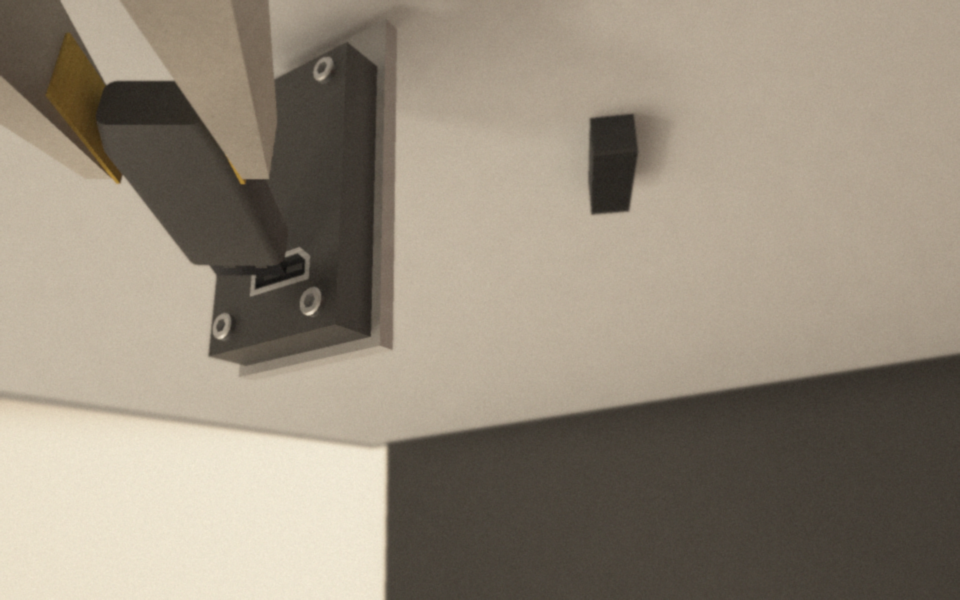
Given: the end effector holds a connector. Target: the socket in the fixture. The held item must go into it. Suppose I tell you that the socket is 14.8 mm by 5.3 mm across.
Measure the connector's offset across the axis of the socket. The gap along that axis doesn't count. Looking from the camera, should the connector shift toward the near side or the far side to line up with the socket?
Near side
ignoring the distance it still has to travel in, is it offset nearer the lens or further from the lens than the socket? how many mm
further from the lens, 1.9 mm
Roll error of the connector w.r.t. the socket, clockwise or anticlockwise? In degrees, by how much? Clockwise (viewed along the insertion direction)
0.0°
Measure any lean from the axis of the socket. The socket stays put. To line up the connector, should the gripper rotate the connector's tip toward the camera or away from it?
Rotate the tip 27.9° toward the camera.
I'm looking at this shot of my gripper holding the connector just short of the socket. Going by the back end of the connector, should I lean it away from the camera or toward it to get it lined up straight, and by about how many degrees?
Away from the camera, 27.9°
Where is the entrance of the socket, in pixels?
[279, 270]
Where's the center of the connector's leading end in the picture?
[253, 266]
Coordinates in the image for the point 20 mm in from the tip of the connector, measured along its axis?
[221, 214]
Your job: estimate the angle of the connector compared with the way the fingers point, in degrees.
0.0
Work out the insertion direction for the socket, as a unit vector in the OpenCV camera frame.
[0.54, 0.27, 0.79]
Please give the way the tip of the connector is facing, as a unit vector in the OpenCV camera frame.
[0.00, 0.42, 0.91]
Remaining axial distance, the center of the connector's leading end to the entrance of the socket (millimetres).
5.0 mm
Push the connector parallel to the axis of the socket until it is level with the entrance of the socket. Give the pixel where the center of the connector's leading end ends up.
[272, 273]
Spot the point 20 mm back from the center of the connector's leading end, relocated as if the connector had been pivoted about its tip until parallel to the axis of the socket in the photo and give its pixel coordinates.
[165, 232]
